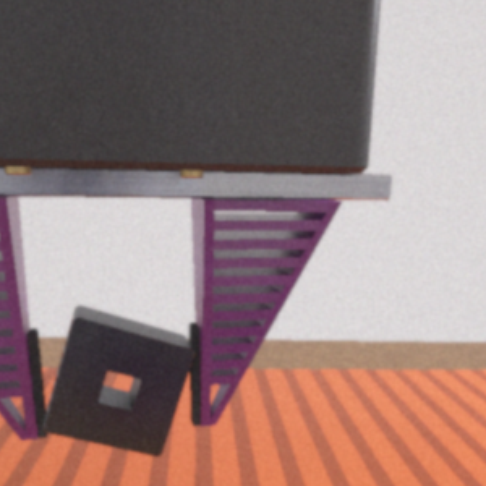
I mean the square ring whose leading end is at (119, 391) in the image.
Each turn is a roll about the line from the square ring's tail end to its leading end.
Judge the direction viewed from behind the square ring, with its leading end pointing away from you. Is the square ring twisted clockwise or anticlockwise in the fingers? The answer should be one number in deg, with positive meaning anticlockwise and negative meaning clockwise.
19
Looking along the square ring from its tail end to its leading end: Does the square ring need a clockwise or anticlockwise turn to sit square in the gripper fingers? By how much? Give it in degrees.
19° clockwise
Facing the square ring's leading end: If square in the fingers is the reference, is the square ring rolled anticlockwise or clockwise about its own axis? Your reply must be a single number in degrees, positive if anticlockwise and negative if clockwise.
-19
